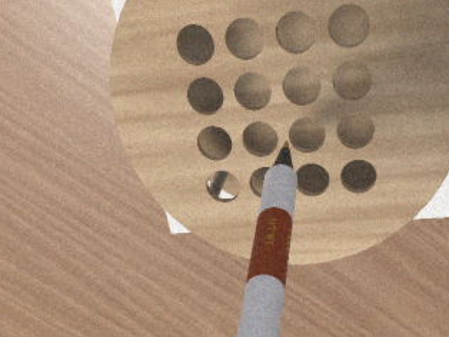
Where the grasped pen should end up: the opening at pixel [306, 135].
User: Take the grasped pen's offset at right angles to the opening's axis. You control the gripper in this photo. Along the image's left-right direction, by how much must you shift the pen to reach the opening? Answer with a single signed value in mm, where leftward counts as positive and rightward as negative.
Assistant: -5 mm
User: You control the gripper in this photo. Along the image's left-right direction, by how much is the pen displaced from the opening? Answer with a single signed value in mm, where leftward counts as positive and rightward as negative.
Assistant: +5 mm
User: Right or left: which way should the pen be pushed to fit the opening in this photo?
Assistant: It should be pushed to the right.
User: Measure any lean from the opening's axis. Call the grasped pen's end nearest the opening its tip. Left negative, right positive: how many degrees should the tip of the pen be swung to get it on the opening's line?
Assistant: 5°
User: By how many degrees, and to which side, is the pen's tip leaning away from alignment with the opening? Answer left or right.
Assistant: 5 degrees, left
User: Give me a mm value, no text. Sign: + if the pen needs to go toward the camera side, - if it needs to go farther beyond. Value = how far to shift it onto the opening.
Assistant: -1
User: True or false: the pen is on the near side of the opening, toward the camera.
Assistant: True
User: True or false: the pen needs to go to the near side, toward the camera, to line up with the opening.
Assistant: False
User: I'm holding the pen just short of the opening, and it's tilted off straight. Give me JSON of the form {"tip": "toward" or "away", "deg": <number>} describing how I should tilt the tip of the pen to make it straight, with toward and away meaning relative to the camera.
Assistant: {"tip": "away", "deg": 2}
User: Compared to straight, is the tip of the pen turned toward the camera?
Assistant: Yes
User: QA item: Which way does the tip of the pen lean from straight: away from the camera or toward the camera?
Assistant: The tip leans 2° toward the camera.
